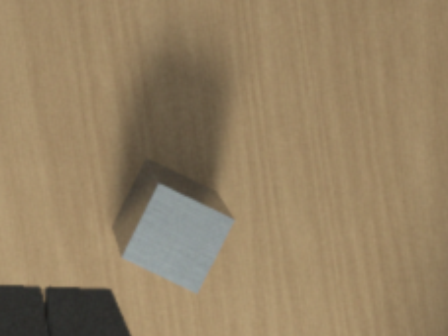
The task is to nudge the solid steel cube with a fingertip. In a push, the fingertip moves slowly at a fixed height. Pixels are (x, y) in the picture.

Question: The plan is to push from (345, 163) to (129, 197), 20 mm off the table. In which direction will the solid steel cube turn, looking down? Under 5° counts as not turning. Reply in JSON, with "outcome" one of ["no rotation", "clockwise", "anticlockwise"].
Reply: {"outcome": "anticlockwise"}
